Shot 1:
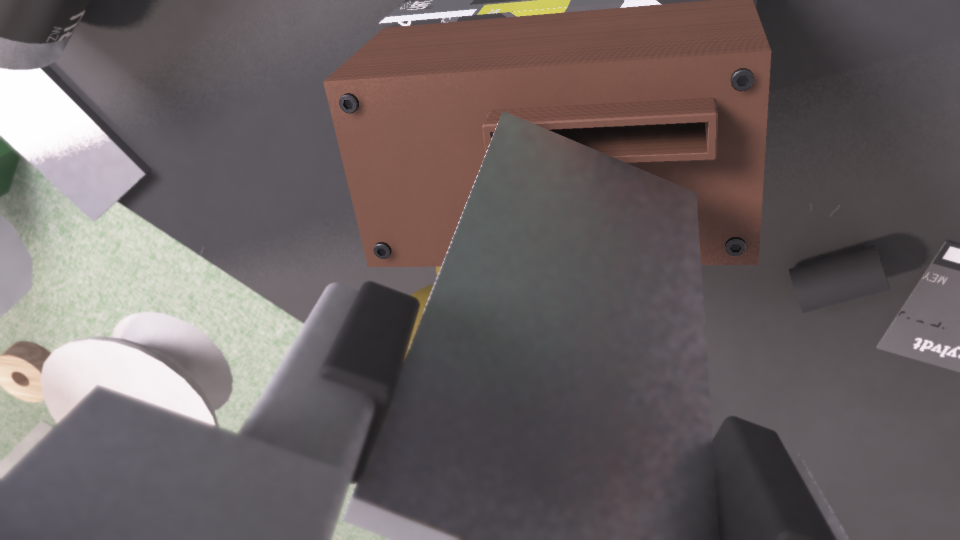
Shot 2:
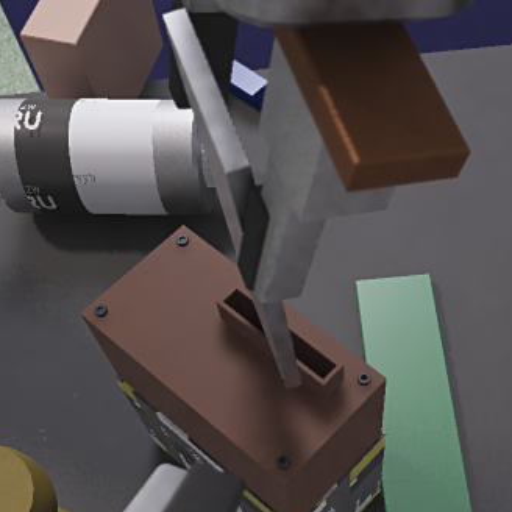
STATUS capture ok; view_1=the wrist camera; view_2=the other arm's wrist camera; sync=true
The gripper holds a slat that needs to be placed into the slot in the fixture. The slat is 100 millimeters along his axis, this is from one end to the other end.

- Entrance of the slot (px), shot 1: (596, 142)
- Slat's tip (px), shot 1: (595, 161)
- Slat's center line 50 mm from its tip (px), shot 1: (573, 305)
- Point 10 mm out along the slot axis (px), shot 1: (592, 161)
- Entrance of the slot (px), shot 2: (278, 332)
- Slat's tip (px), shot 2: (272, 330)
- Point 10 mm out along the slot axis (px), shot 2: (275, 316)
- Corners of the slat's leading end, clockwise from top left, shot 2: (244, 279), (258, 274), (302, 384), (287, 390)
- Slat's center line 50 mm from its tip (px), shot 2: (246, 237)
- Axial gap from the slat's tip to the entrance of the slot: 4.4 mm
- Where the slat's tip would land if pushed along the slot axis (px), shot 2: (273, 337)
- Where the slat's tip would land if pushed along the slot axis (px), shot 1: (597, 153)
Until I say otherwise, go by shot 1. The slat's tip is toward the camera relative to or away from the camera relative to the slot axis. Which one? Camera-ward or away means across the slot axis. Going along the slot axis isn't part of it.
Away
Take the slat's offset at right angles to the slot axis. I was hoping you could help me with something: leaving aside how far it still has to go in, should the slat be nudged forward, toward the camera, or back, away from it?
forward
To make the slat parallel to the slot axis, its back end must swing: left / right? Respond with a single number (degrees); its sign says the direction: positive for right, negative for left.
-1
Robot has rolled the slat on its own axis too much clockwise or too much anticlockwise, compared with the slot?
clockwise
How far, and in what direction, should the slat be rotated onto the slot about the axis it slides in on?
28 degrees counterclockwise
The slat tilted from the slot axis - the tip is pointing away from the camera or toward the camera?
Toward
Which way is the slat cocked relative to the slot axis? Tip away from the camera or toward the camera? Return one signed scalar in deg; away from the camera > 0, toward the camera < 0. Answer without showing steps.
-3
